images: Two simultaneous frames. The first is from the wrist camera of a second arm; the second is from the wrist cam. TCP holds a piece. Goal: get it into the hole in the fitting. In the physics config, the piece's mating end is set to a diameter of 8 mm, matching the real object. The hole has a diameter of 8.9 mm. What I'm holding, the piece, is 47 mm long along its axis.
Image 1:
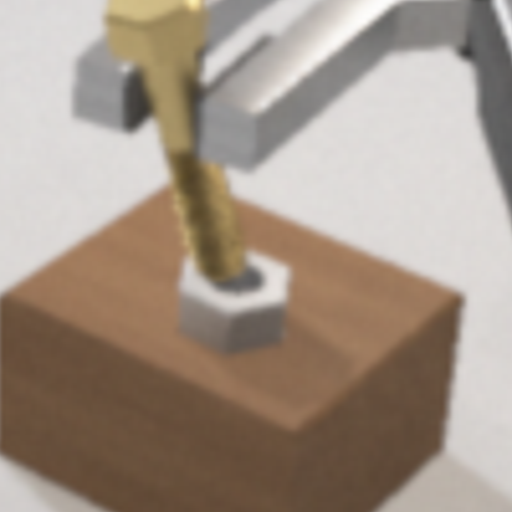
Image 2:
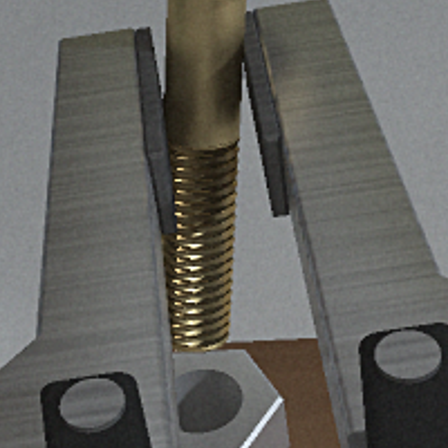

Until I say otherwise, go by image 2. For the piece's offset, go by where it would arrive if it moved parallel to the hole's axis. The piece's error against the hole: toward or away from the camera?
Away
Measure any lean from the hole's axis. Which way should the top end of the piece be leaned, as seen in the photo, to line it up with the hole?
Left
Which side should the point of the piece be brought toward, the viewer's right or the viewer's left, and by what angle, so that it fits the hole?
The viewer's right, 11°
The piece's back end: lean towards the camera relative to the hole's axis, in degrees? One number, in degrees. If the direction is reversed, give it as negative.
-12
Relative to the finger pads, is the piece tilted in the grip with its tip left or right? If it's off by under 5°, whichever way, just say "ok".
left
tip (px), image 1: [221, 264]
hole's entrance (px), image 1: [235, 278]
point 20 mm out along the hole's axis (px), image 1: [245, 159]
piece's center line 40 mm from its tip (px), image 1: [161, 34]
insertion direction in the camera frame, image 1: [-0.05, 0.87, 0.49]
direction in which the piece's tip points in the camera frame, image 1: [0.21, 0.80, 0.57]
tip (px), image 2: [193, 334]
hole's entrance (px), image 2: [201, 400]
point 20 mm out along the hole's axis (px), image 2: [174, 259]
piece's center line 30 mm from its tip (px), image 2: [203, 72]
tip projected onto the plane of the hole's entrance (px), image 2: [199, 367]
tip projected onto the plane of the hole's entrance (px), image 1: [219, 293]
